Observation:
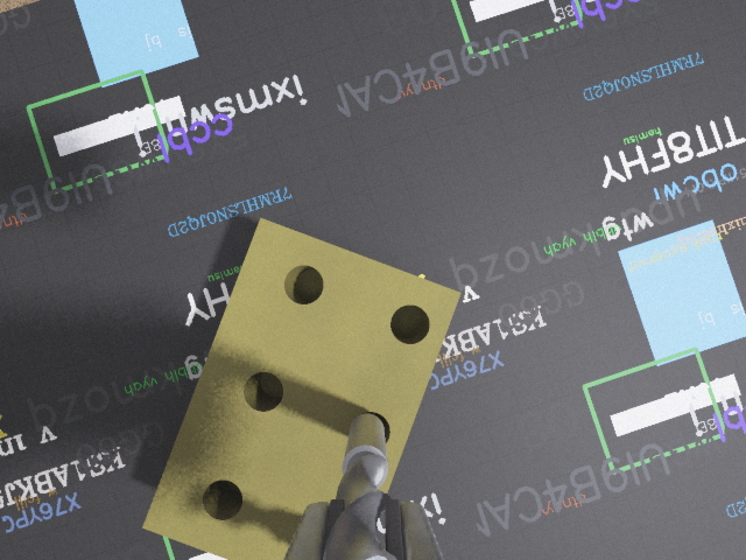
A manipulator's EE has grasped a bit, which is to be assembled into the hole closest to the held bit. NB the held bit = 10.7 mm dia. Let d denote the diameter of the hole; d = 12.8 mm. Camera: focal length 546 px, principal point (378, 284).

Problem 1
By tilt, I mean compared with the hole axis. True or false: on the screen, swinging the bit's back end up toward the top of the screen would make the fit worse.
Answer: True

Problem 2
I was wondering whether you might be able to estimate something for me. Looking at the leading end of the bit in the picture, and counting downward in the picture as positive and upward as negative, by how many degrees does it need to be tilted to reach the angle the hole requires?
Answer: -3°

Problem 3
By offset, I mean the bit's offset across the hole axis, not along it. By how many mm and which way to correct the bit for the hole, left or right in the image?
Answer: 1.0 mm right

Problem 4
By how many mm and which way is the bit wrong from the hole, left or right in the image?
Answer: 1.0 mm left

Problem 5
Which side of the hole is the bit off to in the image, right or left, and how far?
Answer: Left, 1.0 mm

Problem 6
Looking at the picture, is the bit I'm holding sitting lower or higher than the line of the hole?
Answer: higher
